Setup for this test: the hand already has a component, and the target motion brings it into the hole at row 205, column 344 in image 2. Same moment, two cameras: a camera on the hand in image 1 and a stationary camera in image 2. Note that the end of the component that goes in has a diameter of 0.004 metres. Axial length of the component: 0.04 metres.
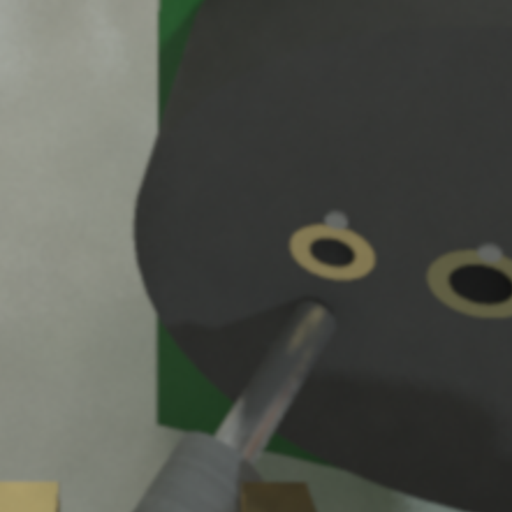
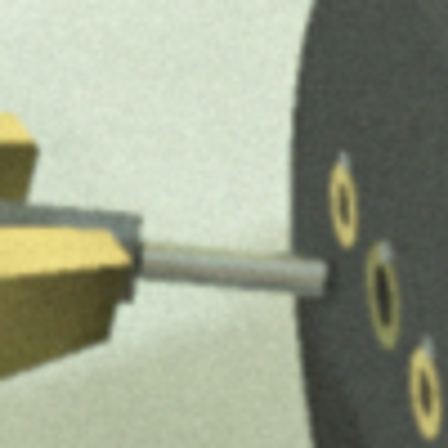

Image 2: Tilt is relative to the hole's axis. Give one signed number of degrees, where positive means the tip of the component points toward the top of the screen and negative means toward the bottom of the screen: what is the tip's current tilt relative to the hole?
-11

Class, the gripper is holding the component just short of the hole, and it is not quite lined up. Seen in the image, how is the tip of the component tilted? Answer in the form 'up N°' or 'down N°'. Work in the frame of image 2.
down 11°

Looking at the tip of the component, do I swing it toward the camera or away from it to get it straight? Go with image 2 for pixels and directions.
Away

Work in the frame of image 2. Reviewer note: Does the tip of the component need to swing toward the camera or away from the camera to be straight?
The tip needs to swing 14° away from the camera.

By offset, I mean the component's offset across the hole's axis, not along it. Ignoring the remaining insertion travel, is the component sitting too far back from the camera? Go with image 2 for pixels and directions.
Yes.

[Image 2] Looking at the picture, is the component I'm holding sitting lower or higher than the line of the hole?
lower
